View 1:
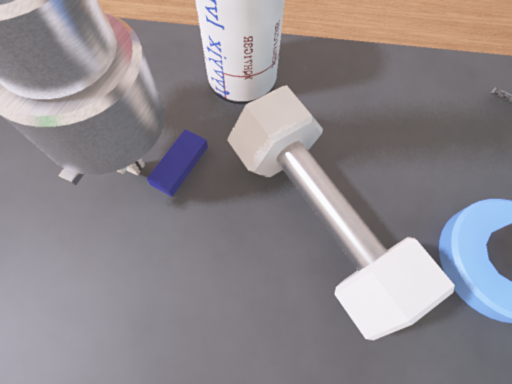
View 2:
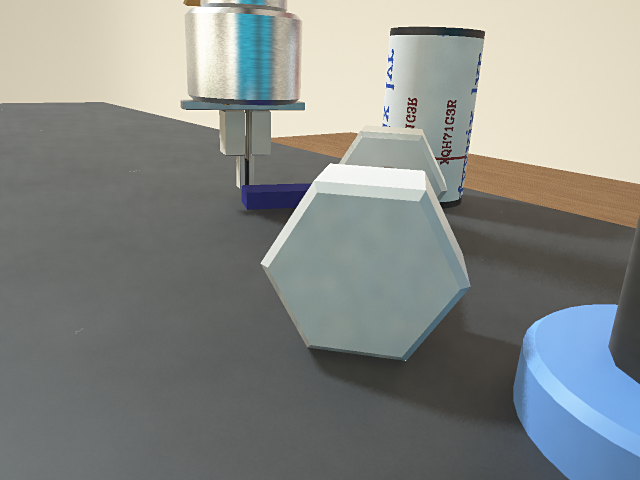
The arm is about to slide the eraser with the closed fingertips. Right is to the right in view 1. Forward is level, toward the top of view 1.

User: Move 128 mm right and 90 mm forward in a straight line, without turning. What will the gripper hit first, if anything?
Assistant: The eraser
